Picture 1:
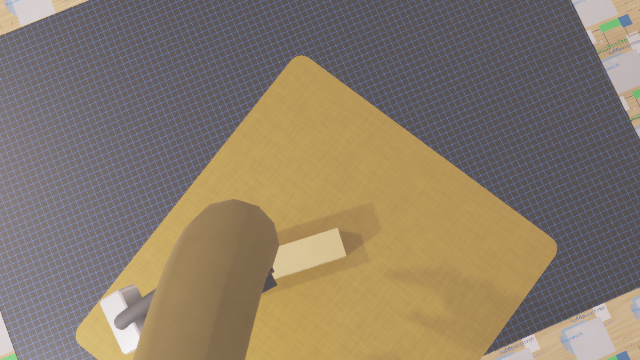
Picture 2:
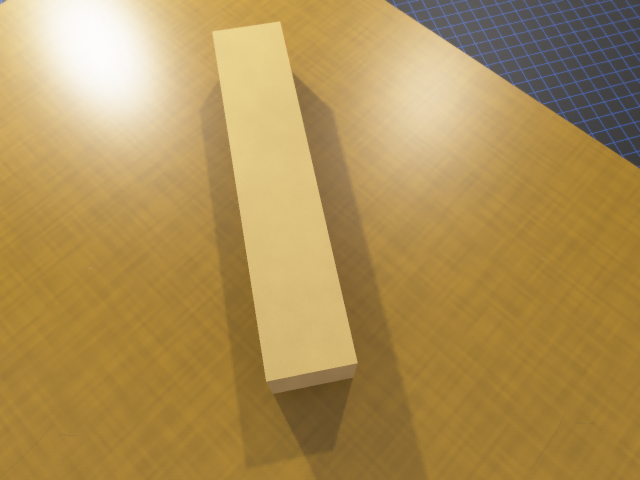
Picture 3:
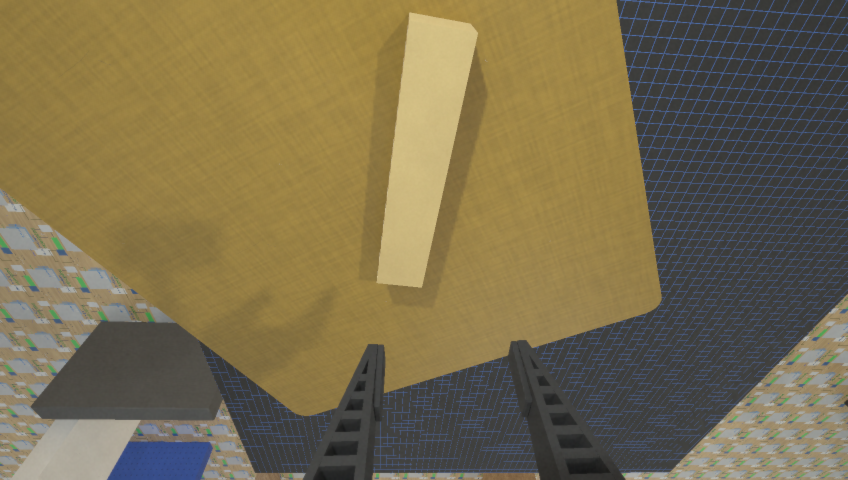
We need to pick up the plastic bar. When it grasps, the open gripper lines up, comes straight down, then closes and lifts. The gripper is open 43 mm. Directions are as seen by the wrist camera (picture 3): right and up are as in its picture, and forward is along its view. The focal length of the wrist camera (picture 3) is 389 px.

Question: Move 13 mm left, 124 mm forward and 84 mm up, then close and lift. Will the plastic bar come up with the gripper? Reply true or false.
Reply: true
